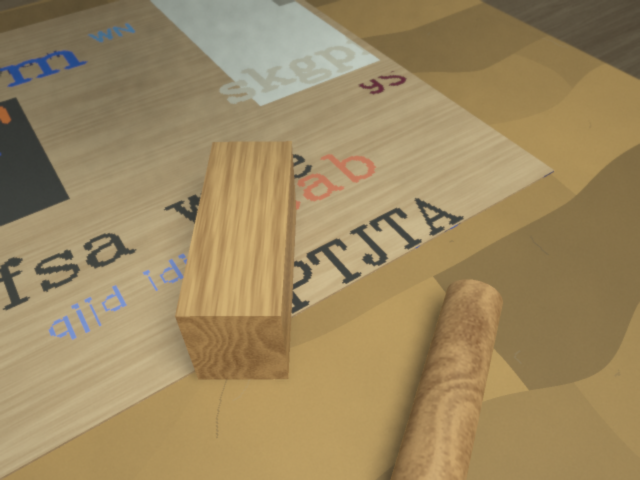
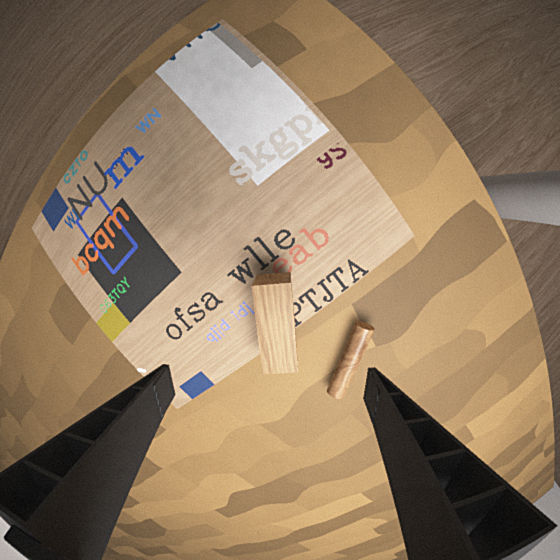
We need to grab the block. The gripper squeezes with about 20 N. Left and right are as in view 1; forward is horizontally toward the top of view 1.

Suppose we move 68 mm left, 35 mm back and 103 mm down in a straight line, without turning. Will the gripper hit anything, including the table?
Yes.
